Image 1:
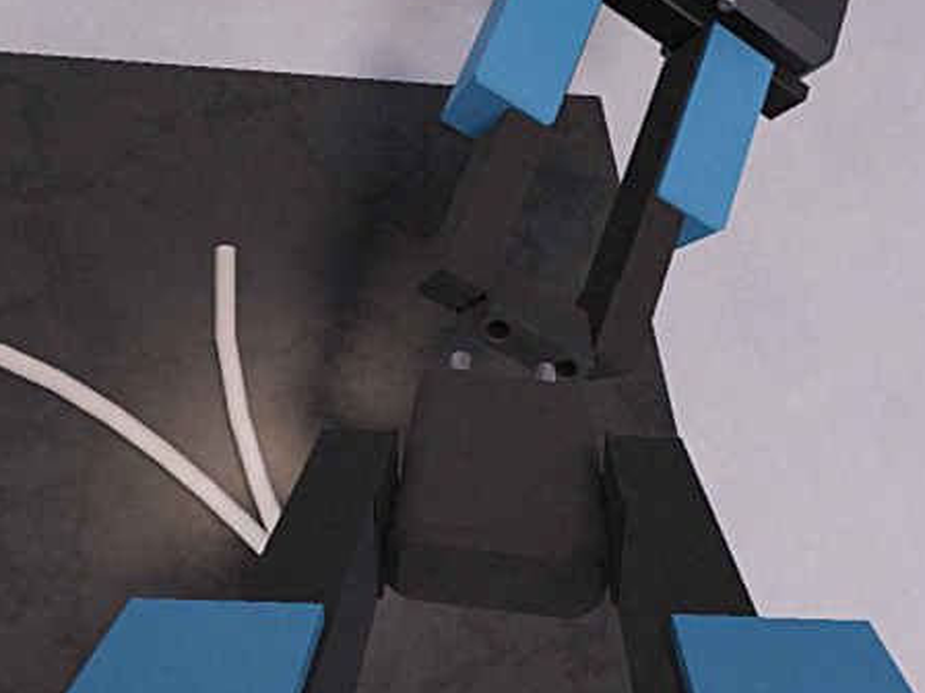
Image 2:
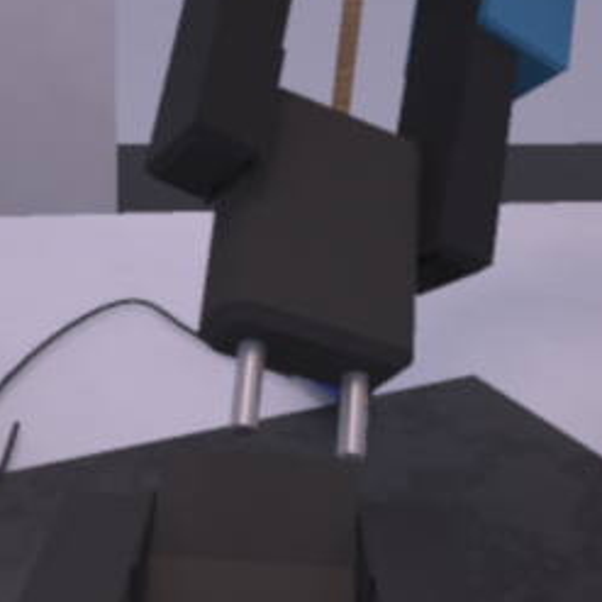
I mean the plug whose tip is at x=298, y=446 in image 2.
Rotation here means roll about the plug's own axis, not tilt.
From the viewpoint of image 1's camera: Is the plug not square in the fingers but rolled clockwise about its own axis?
Yes
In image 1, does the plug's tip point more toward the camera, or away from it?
Away
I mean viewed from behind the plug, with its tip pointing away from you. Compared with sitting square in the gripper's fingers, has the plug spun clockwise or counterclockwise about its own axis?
Clockwise
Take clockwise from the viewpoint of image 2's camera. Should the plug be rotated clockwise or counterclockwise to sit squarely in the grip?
Clockwise
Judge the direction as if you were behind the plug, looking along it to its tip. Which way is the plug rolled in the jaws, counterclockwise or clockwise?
Clockwise
